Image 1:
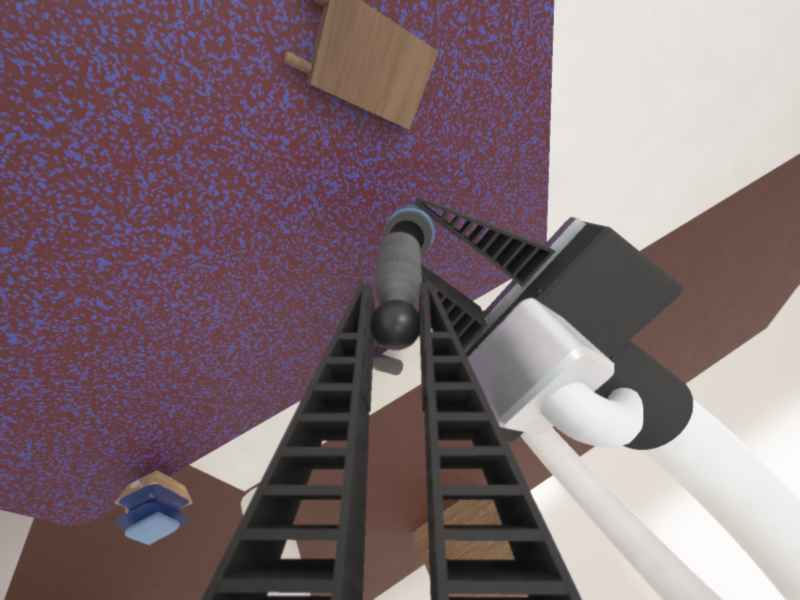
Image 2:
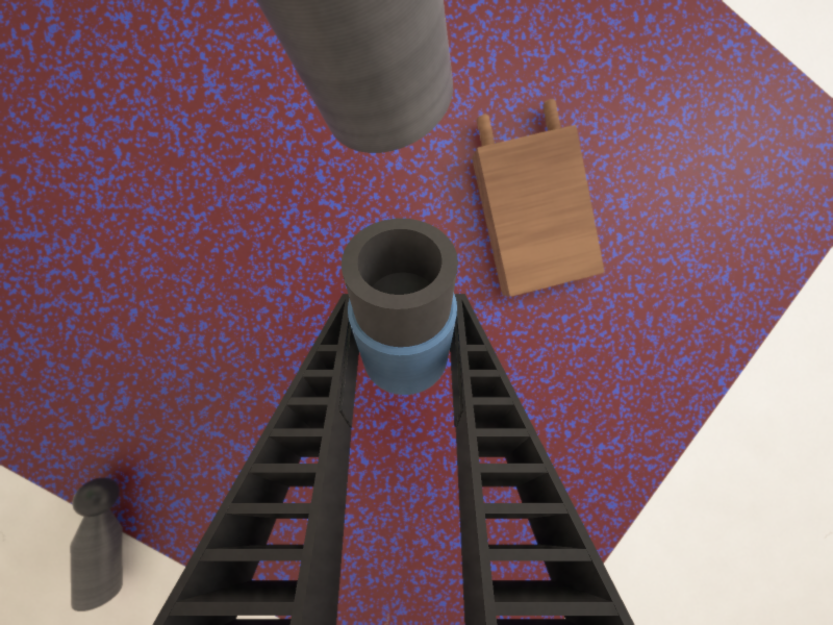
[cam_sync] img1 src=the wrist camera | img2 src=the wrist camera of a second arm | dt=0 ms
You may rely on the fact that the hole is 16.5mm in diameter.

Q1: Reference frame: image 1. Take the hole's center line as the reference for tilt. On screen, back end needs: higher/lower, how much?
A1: Higher, 18°
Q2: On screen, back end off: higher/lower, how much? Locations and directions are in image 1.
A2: Lower, 18°
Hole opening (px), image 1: (406, 238)
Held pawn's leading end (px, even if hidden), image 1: (399, 250)
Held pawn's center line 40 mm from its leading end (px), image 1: (396, 318)
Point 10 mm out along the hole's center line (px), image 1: (404, 241)
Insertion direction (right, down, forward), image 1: [0.11, -0.32, 0.94]
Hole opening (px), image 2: (399, 259)
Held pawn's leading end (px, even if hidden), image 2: (388, 101)
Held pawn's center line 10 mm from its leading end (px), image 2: (358, 11)
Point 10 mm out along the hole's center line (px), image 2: (397, 221)
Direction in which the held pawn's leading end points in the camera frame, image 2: [0.20, 0.27, 0.94]
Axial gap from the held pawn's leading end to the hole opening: 30 mm
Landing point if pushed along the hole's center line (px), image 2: (398, 260)
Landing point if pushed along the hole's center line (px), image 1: (406, 239)
